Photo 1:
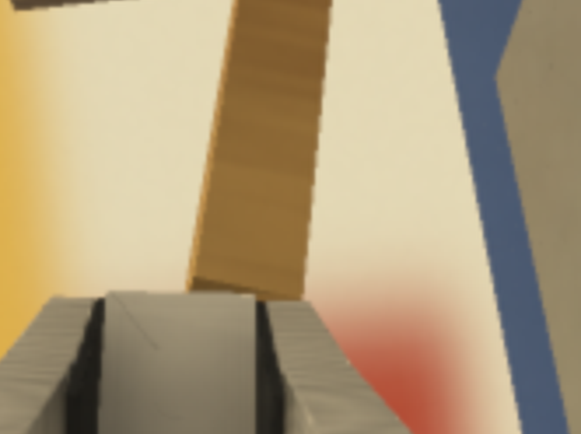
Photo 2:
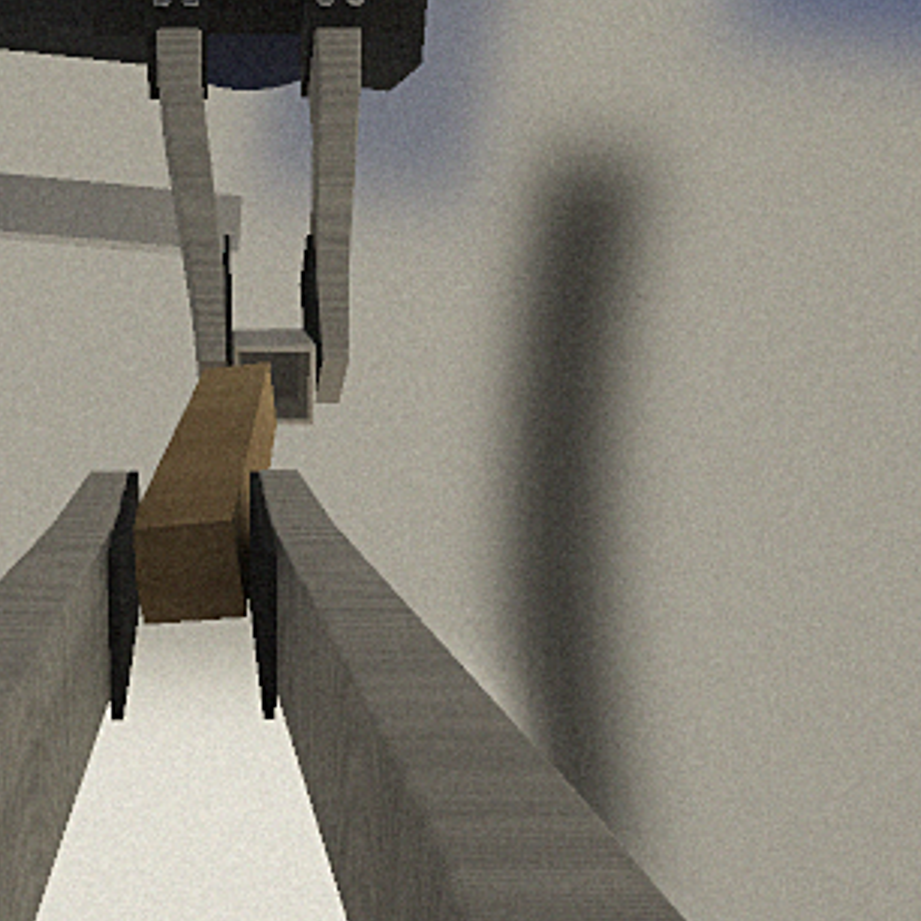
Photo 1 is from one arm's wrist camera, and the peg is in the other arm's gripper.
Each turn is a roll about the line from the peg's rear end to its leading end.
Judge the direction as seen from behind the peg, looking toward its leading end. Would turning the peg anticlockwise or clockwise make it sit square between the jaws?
clockwise
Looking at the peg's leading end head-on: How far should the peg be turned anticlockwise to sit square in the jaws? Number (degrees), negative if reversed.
8
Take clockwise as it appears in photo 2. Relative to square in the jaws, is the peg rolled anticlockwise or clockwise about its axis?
anticlockwise
